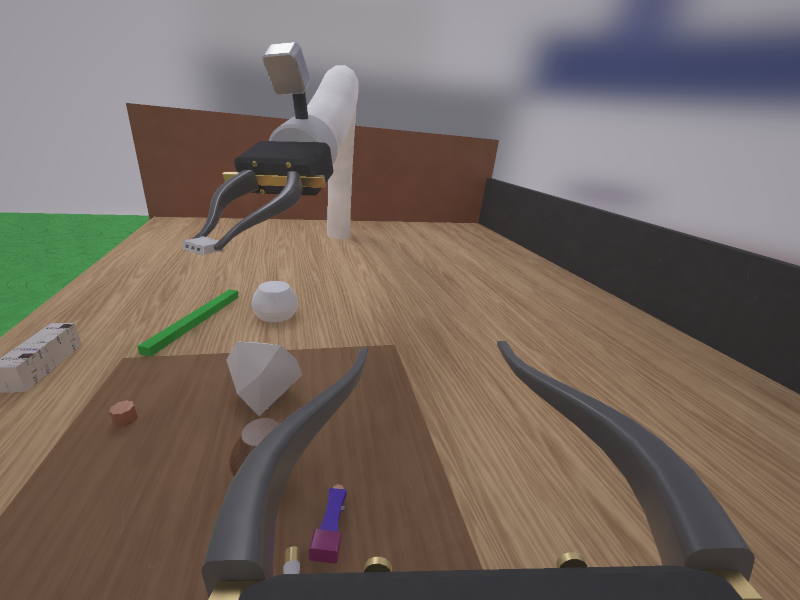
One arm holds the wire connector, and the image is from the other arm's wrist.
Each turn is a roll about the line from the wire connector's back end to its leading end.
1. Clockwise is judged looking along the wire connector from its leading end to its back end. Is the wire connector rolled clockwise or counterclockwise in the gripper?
clockwise
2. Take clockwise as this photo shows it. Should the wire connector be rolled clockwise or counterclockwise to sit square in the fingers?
counterclockwise
